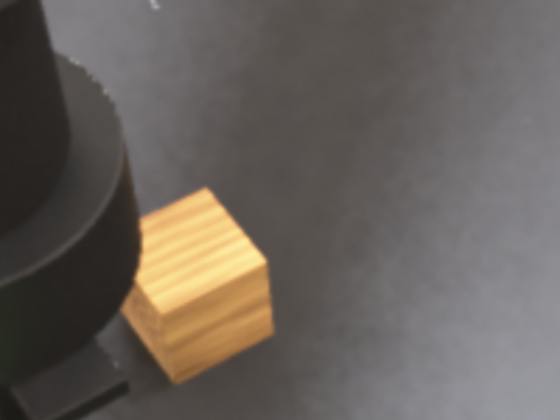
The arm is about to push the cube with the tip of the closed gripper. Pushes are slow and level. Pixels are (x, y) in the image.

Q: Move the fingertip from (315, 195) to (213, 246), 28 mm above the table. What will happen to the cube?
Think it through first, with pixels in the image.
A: In the image, it goes mostly left.
The center of mass is at (190, 286). Projected to the push's height, it's at (186, 259).
The push's line passes through the center of mass.
Pushing left, through the center of mass, slides it with almost no turn.
Answer: It slides along with almost no turn.
